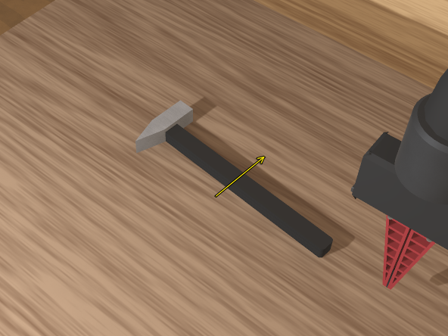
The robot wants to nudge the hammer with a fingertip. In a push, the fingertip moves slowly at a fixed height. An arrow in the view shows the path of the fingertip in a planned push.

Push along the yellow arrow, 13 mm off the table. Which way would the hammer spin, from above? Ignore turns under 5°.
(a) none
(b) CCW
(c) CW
b
